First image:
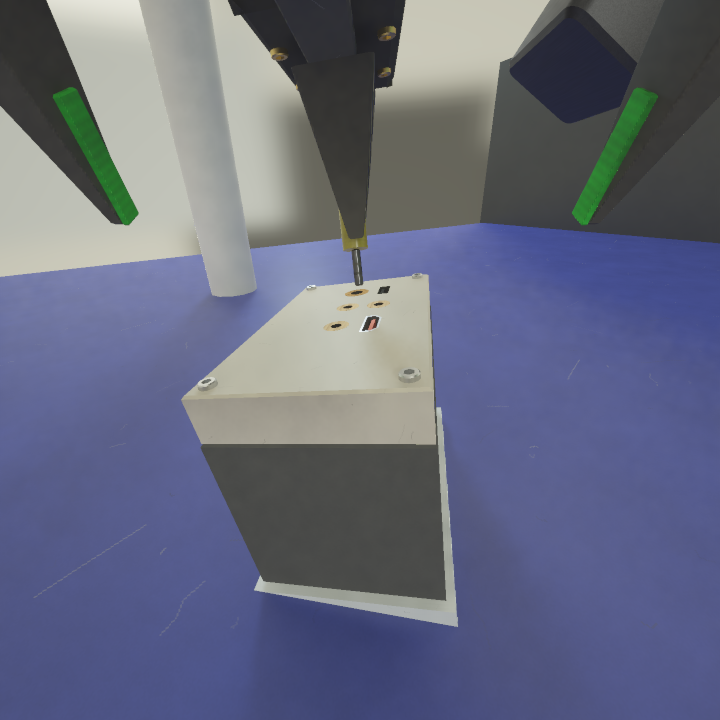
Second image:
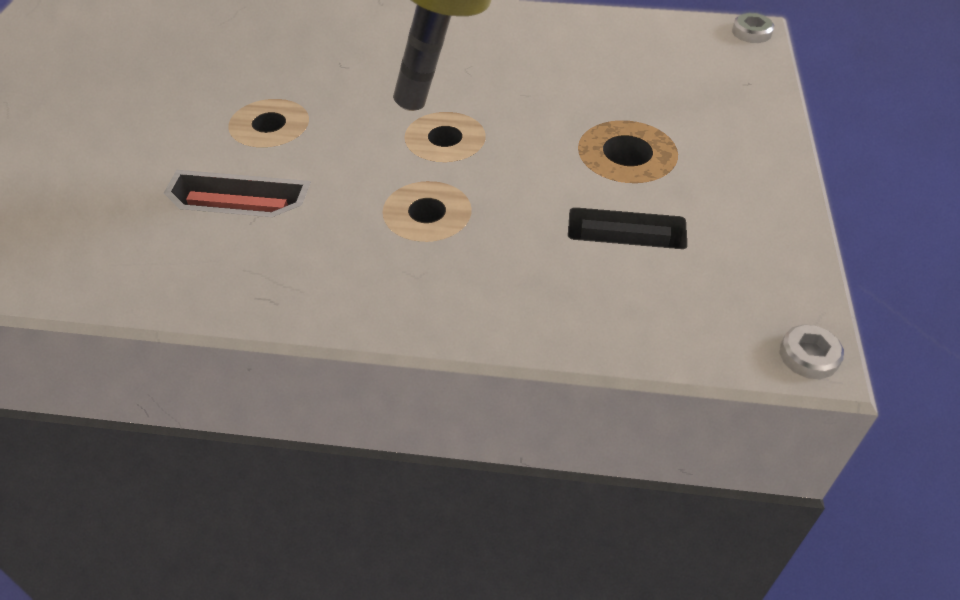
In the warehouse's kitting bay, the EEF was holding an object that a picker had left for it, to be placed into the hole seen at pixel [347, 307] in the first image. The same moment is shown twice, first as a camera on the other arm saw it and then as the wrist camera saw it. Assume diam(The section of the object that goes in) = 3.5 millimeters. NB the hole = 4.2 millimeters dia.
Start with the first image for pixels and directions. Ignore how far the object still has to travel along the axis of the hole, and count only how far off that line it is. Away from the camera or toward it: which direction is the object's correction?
Away from the camera.
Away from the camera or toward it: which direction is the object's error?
Toward the camera.
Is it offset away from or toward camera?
Toward
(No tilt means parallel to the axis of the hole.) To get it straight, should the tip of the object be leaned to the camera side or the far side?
Lean it 16° to the far side.
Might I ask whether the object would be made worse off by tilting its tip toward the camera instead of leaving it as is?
Yes
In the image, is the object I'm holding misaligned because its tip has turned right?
No
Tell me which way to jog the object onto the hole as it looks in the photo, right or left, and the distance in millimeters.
Left, 6.1 millimeters
